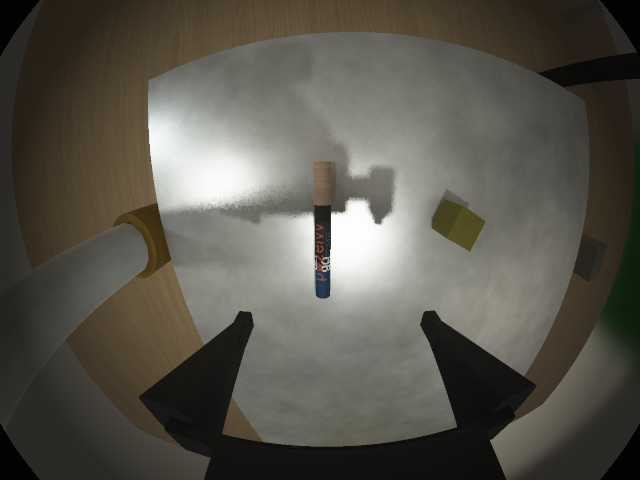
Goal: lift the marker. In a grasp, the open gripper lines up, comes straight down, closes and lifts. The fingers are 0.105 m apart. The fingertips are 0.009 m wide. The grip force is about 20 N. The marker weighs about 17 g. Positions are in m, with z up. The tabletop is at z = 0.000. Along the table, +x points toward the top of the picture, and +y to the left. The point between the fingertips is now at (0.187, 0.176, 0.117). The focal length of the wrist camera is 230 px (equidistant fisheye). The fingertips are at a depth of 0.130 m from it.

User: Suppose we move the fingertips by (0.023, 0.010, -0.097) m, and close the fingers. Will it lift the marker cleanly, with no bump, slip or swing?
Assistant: No

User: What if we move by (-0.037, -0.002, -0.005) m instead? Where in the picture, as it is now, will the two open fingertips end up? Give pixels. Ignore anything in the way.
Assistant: (265, 354) and (409, 353)

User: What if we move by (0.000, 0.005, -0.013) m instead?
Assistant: (251, 306) and (408, 307)

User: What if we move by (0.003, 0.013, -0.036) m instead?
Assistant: (248, 285) and (389, 287)

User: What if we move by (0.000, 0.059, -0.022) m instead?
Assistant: (189, 294) and (327, 302)

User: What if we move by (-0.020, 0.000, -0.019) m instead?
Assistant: (263, 324) and (407, 324)

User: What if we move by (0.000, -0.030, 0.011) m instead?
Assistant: (299, 333) and (466, 323)

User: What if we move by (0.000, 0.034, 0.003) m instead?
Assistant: (202, 316) and (370, 325)
